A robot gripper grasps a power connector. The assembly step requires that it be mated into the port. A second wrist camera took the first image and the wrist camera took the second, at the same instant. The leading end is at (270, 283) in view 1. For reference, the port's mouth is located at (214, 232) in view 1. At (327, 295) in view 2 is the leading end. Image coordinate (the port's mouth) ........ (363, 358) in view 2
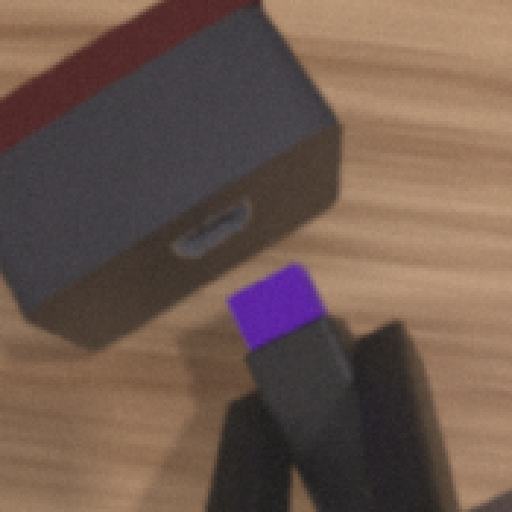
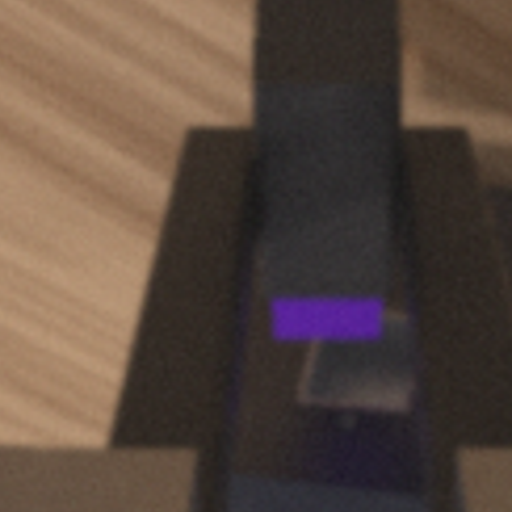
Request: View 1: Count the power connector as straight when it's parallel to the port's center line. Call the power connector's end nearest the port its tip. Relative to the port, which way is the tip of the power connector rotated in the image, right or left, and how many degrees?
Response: Right, 6 degrees

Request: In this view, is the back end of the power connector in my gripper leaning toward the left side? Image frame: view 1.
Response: Yes

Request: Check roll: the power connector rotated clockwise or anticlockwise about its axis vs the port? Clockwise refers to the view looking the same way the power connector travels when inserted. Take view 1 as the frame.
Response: anticlockwise

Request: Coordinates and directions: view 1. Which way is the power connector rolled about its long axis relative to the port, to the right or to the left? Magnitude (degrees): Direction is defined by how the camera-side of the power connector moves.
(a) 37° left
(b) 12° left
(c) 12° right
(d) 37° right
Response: b
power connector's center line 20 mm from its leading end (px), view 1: (324, 397)
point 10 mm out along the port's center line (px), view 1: (246, 284)
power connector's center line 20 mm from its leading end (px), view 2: (327, 181)
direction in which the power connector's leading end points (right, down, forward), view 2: [0.00, 0.72, 0.69]
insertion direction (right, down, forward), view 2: [0.11, 0.73, 0.67]
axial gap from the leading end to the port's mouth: 12 mm
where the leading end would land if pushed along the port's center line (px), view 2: (337, 355)
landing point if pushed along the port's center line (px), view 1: (232, 221)
